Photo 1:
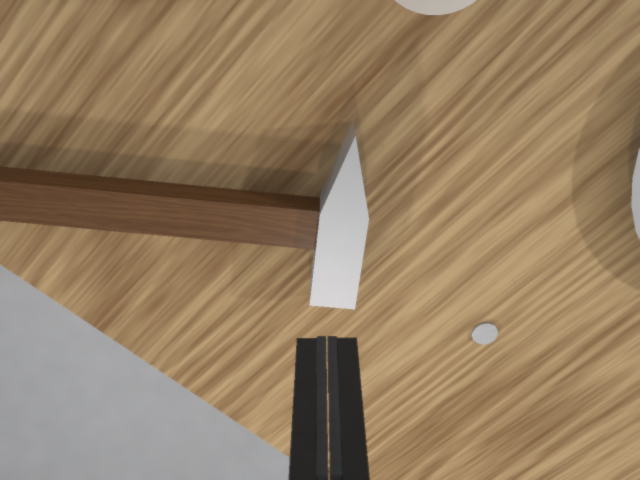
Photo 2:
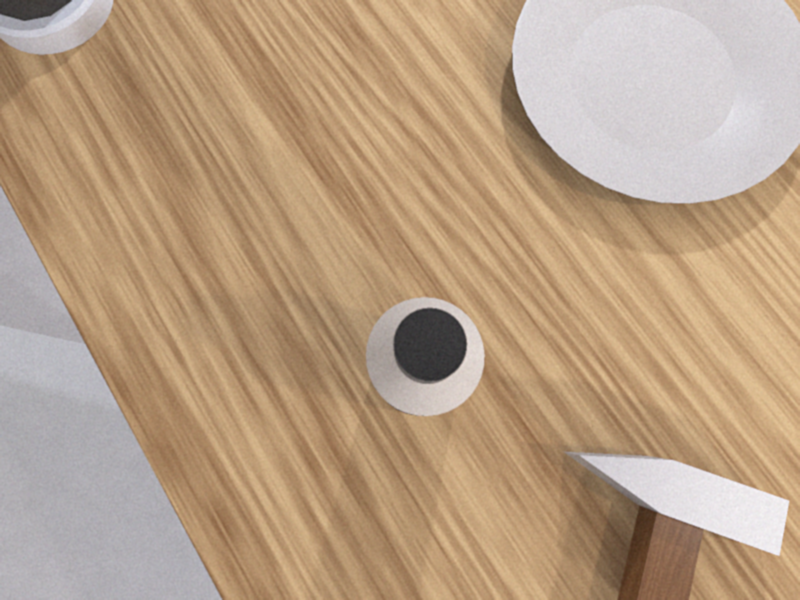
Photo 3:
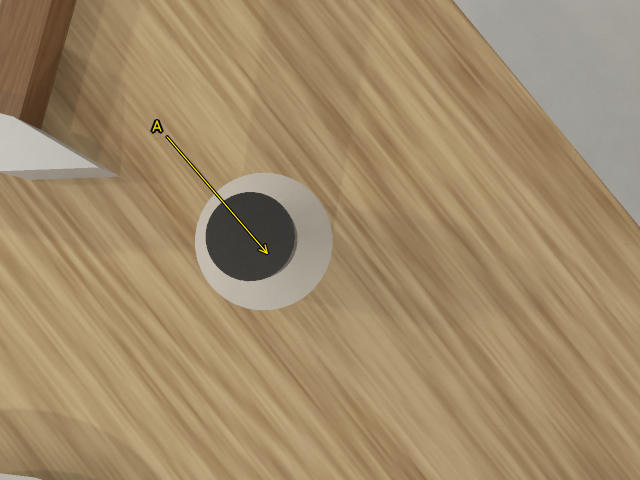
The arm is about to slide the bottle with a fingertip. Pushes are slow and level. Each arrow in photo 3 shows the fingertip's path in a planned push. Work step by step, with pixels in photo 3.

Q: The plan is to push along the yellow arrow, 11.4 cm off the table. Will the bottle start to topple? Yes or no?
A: Center of mass: (272, 244)
Path: (167, 136) to (267, 253)
The push is 11.4 cm up, and the edge of the base is 2.7 cm past the center of mass.
Tipping takes table friction over about 0.2, and most tables have more.
Answer: Yes
